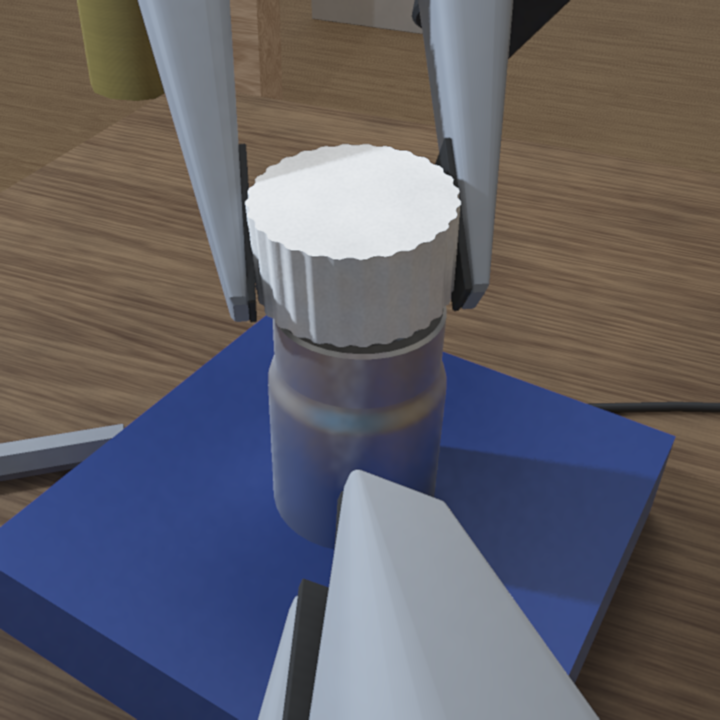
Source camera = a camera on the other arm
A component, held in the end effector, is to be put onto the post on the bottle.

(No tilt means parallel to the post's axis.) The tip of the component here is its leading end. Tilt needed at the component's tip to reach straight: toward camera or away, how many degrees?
Toward, 5°
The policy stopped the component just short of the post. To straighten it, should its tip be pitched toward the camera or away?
Its tip should be pitched toward the camera.
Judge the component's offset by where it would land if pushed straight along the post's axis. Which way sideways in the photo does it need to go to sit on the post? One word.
right
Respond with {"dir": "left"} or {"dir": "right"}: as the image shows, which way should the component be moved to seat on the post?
{"dir": "right"}
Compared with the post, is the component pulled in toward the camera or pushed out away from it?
Pushed out
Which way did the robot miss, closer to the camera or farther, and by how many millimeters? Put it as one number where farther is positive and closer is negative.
+0.8 mm
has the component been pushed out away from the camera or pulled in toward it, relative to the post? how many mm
pushed out away from the camera, 0.8 mm
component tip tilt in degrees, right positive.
2
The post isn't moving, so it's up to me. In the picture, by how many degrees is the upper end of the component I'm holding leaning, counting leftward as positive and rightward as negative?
2°
